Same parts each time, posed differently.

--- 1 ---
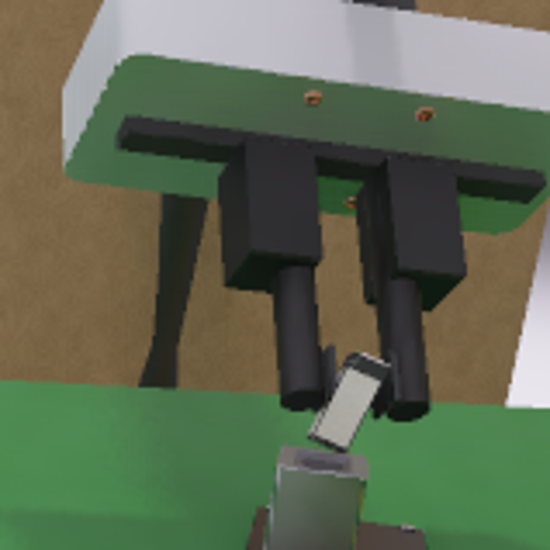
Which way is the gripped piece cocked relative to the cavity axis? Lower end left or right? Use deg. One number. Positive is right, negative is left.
-16.2

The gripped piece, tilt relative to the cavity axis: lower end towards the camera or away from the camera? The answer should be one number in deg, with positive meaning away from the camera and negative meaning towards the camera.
-11.2

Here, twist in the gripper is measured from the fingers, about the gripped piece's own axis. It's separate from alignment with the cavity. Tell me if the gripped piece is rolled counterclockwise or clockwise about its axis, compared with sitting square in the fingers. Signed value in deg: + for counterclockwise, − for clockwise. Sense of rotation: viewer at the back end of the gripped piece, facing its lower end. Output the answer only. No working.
-20.2
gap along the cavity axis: 5 mm

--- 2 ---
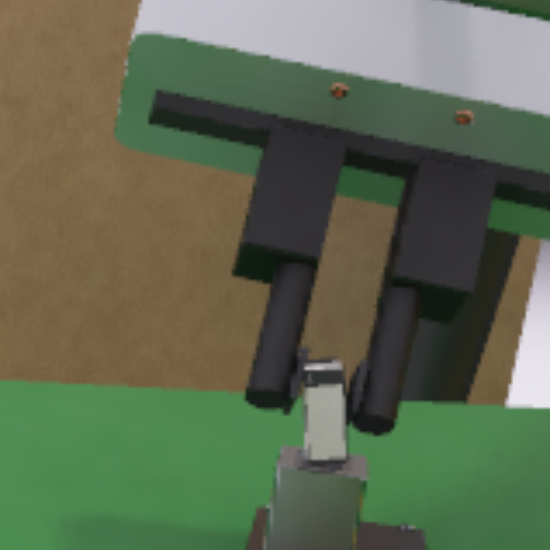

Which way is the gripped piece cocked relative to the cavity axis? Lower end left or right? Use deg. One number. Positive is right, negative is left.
12.0

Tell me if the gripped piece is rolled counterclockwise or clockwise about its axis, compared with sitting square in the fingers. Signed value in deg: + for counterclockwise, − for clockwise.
-0.9
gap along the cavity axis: 3 mm

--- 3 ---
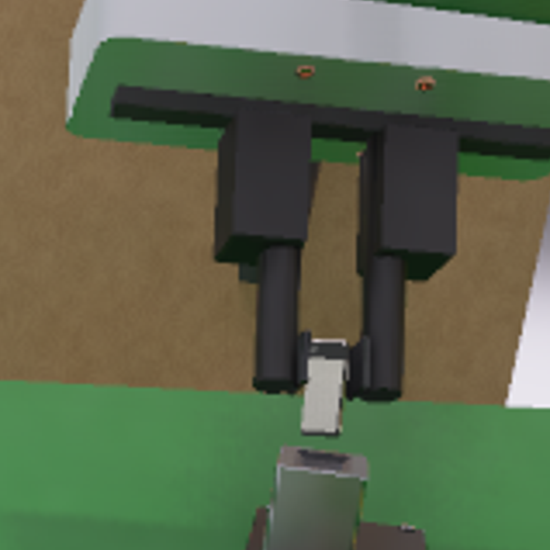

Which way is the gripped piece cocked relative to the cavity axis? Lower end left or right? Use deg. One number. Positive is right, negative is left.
3.6

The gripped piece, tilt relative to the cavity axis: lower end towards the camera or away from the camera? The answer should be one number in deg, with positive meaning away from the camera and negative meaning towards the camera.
-8.6

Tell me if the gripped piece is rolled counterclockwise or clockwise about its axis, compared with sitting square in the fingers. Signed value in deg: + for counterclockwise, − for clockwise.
-20.6
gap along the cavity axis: 7 mm

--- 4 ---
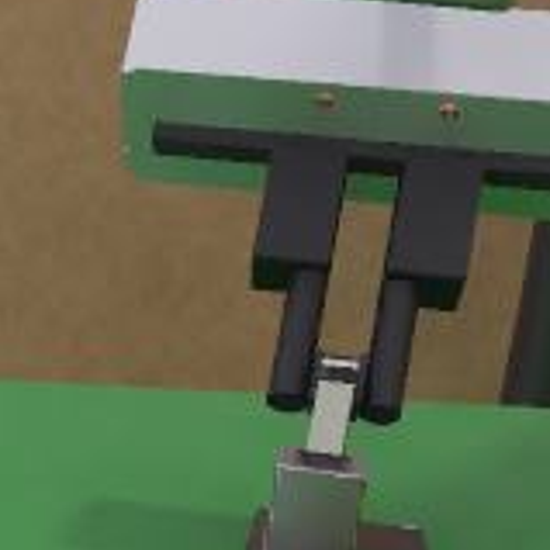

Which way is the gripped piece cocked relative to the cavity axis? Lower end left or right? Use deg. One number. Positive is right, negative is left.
0.0

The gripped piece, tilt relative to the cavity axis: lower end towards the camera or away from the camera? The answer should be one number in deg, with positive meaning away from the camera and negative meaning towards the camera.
0.0

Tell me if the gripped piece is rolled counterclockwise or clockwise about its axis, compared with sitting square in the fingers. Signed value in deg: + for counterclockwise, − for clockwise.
0.0
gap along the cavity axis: 2 mm

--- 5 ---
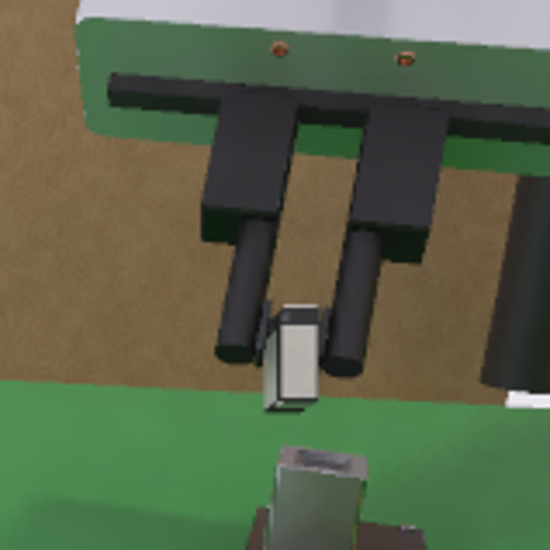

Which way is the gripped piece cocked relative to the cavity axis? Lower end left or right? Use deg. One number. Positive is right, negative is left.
9.2

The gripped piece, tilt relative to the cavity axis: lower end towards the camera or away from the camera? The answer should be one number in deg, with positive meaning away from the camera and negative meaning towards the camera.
-17.7

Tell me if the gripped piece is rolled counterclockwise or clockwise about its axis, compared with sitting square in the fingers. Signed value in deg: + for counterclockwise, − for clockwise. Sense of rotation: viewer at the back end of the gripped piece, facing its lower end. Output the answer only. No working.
12.7
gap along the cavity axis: 15 mm

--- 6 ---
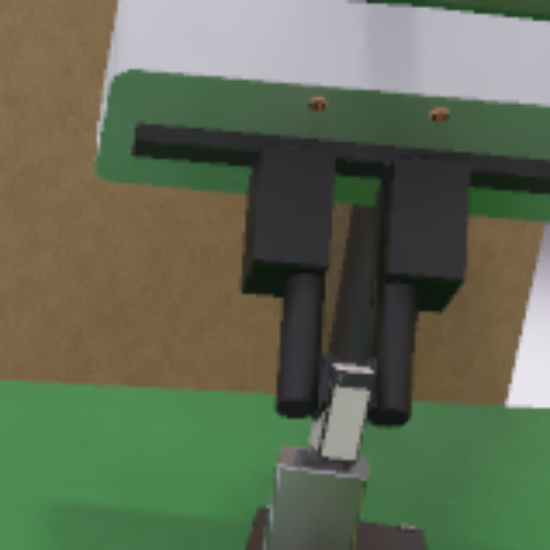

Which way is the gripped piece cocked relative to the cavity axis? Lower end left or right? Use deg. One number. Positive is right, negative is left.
-1.3

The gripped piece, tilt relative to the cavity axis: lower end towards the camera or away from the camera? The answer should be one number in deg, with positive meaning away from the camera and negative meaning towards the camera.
0.2

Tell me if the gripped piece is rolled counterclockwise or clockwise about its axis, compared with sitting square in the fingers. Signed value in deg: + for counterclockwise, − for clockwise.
0.0
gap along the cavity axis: 1 mm

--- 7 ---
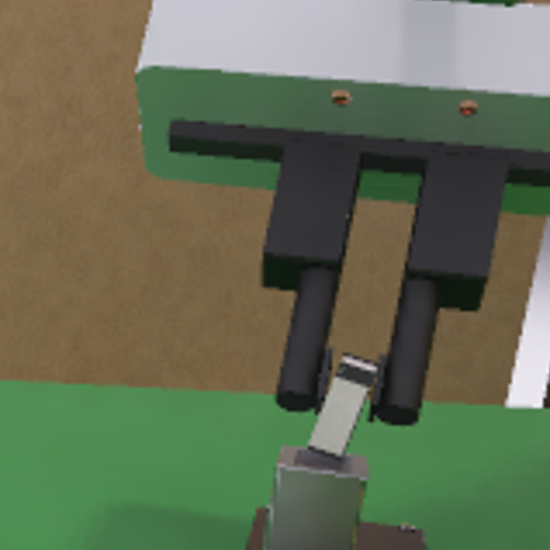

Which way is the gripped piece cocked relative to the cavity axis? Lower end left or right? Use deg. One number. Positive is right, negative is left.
-10.9

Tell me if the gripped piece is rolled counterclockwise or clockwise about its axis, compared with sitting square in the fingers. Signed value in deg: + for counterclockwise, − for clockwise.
0.1
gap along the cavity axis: 4 mm

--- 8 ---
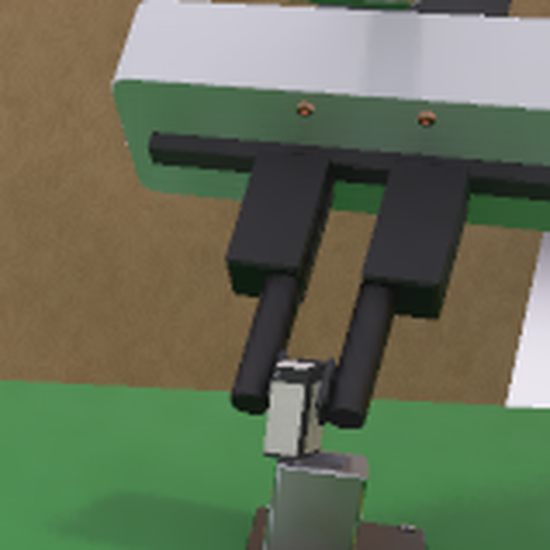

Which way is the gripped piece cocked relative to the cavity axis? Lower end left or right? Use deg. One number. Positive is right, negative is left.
2.3

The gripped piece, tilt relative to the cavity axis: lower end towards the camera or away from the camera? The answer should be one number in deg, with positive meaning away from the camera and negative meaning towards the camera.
-0.9

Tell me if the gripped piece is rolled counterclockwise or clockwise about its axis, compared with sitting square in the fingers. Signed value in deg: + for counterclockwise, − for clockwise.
-6.8
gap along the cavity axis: 0 mm
